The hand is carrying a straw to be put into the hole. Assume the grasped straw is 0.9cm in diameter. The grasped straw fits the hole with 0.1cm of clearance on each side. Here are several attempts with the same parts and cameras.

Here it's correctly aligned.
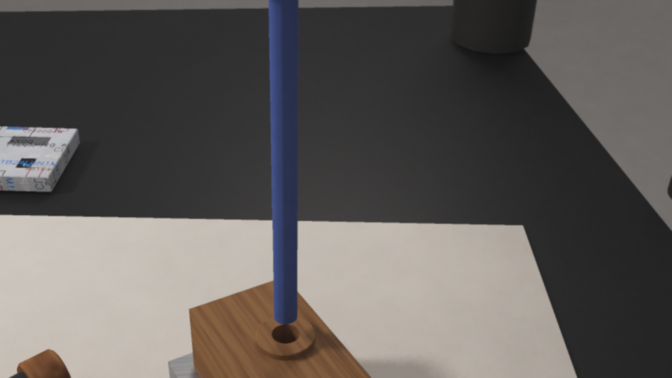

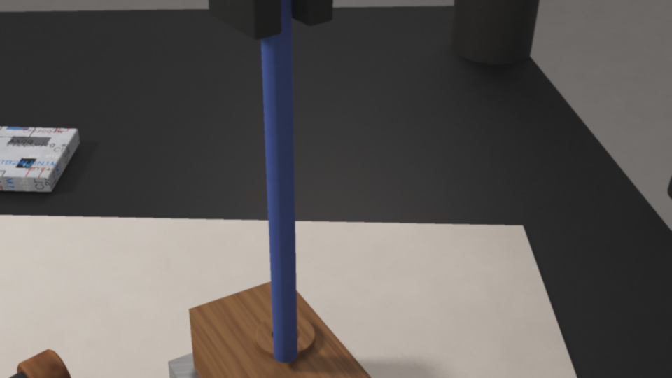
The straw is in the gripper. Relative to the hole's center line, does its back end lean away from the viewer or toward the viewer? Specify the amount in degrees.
toward, 1°
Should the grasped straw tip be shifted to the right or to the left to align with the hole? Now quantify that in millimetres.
right, 0.1 mm
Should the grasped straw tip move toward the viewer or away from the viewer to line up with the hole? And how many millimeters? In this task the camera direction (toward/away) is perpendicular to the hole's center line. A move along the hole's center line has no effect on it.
away, 12.7 mm
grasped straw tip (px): (285, 354)
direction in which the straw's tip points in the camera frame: [-0.01, 0.84, 0.55]
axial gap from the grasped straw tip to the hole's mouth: 1.2 mm

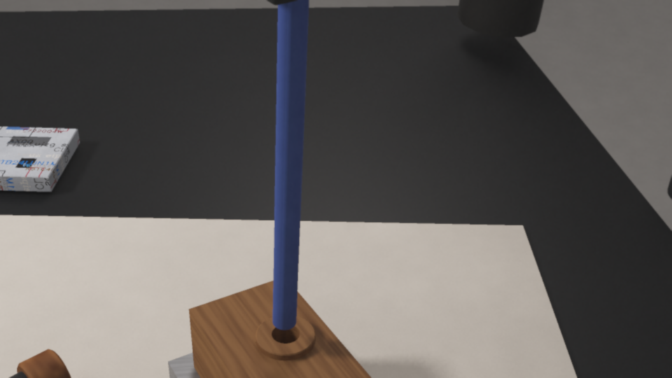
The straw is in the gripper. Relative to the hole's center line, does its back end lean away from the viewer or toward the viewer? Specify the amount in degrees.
toward, 2°
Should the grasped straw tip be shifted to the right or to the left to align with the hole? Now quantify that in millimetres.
right, 0.4 mm
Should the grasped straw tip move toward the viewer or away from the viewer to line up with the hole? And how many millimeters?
away, 3.9 mm
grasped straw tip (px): (284, 321)
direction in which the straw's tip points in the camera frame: [-0.05, 0.82, 0.56]
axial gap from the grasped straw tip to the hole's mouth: 9.7 mm

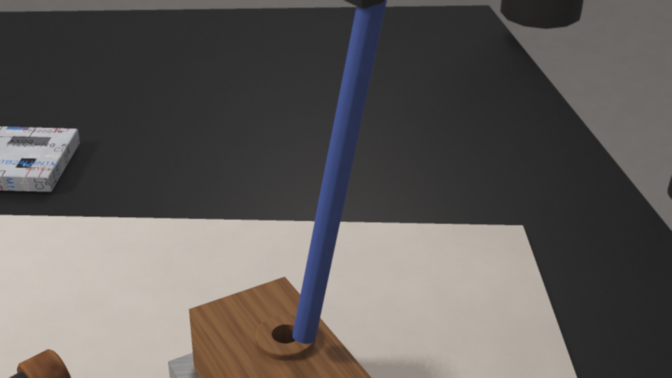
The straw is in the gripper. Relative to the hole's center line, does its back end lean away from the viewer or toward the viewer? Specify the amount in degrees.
away, 8°
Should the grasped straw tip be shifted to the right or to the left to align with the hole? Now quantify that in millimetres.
left, 7.1 mm
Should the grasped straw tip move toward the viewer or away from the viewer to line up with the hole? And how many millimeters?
away, 7.5 mm
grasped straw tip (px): (304, 336)
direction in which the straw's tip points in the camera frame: [-0.18, 0.90, 0.41]
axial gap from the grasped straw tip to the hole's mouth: 5.3 mm

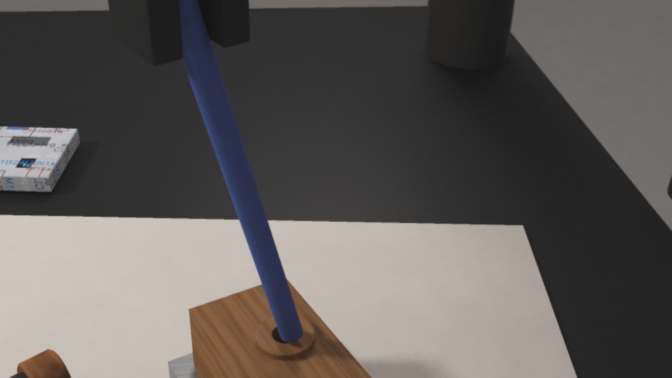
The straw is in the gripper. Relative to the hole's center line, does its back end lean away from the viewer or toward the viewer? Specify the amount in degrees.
toward, 9°
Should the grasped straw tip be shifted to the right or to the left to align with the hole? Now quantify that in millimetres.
left, 2.3 mm
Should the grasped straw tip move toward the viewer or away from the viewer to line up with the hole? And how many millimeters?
away, 3.2 mm
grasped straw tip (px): (291, 333)
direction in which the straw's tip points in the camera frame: [0.17, 0.73, 0.66]
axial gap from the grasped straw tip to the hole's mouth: 3.2 mm
